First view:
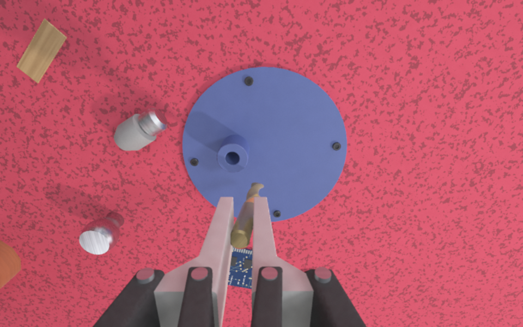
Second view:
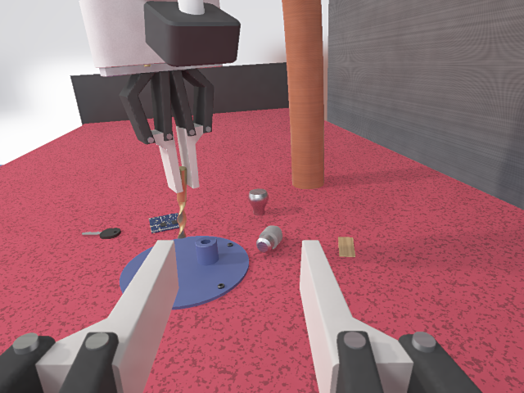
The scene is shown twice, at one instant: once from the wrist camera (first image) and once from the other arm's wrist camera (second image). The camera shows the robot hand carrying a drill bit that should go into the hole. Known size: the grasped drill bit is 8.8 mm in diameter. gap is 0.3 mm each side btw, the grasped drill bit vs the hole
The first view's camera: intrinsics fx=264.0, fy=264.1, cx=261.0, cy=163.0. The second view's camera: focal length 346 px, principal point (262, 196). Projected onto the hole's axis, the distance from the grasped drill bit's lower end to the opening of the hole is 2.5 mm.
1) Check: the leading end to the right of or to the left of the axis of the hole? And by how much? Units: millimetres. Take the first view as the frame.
19.5 mm right
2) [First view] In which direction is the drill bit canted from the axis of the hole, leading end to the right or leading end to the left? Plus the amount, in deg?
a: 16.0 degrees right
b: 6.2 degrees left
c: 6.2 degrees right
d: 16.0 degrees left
c
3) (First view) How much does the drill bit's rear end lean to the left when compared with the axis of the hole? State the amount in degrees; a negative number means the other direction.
6.2
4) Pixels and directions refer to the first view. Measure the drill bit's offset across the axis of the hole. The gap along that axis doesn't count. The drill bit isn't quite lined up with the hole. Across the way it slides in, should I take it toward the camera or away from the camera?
toward
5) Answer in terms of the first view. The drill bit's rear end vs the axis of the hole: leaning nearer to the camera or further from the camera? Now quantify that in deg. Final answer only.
8.5 degrees nearer
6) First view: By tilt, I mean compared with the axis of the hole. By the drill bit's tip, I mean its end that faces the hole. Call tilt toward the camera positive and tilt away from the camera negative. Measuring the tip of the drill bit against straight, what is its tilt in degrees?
-8.5°
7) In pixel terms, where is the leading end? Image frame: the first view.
(257, 185)
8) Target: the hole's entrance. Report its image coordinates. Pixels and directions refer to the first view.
(232, 158)
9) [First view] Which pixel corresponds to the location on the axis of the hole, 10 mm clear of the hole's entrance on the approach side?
(230, 164)
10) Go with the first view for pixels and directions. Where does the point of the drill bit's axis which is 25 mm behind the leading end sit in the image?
(253, 198)
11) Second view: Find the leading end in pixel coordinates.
(181, 237)
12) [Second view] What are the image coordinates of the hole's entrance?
(205, 241)
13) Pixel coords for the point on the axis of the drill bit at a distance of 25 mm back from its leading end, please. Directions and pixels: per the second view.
(181, 215)
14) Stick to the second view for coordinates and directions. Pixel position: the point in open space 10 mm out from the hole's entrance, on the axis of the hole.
(204, 232)
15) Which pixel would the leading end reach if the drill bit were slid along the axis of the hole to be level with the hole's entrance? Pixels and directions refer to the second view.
(182, 239)
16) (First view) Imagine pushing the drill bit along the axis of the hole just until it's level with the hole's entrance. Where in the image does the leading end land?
(257, 183)
